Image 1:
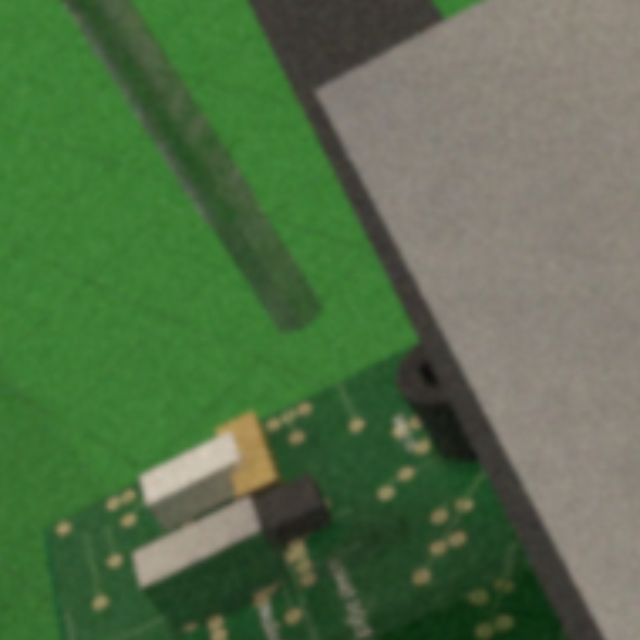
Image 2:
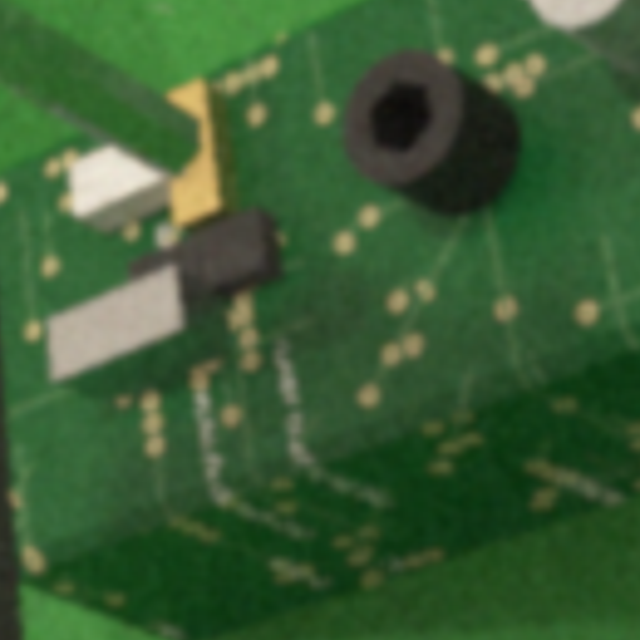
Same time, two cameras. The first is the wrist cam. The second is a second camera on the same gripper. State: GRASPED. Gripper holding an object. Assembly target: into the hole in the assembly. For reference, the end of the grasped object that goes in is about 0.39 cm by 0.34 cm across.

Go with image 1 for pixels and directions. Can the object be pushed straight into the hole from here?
Not yet. Swing the object's rear end 3° towards the camera, pivoting on its leading end. Move the object 7 mm right and 3 mm away from the camera. Then guide it straight in.
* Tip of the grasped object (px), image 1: [300, 316]
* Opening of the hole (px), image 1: [447, 364]
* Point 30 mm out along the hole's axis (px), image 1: [246, 45]
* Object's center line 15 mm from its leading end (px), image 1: [192, 149]
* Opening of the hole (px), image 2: [400, 116]
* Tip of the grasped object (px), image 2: [180, 146]
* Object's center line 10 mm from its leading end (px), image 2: [55, 72]
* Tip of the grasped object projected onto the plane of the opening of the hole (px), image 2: [312, 216]
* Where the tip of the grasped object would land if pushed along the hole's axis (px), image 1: [376, 434]
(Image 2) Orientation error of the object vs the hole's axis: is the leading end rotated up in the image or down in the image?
Down
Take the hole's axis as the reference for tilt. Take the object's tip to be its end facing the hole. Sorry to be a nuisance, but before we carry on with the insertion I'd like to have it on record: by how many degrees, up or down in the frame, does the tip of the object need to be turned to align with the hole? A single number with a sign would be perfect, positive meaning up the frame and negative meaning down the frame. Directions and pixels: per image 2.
+2°
